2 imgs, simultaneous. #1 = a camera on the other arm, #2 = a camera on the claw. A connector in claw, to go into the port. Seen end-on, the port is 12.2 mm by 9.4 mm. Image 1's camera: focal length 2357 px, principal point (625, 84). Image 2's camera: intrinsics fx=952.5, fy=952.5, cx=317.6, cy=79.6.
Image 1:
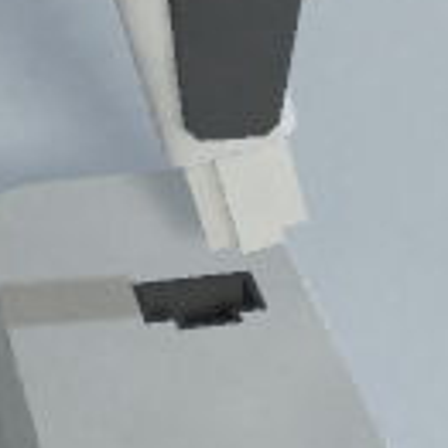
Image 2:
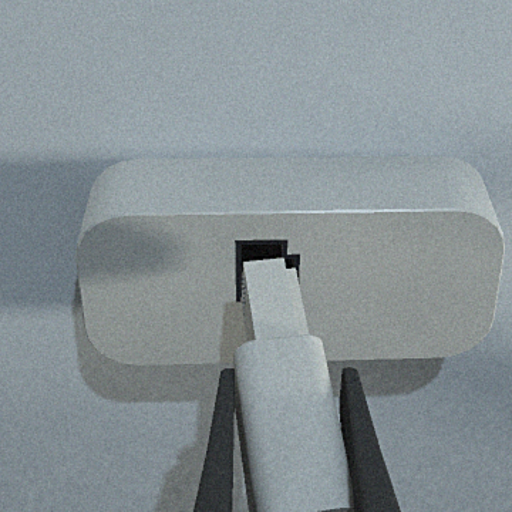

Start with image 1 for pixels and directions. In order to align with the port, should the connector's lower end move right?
no
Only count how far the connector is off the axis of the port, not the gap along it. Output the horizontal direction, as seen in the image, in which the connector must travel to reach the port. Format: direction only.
left
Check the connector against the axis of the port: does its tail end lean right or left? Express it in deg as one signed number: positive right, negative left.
-13
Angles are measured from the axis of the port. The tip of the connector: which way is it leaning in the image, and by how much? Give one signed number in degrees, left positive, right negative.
-13°
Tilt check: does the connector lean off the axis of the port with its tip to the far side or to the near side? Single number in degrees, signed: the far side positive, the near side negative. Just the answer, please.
11
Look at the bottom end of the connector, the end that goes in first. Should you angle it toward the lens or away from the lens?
toward
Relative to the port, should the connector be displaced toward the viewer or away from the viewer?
Toward the viewer
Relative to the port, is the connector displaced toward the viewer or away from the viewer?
Away from the viewer
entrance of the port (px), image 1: (199, 296)
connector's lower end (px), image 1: (254, 220)
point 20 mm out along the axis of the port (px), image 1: (200, 145)
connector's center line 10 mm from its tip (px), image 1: (234, 155)
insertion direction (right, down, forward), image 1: [-0.09, 0.90, 0.43]
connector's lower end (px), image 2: (261, 279)
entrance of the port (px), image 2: (261, 271)
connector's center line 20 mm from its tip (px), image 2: (281, 390)
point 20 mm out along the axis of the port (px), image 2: (262, 354)
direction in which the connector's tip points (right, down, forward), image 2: [-0.19, -0.70, 0.69]
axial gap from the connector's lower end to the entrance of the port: 9 mm
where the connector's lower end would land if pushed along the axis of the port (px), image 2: (261, 243)
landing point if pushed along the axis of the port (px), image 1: (252, 290)
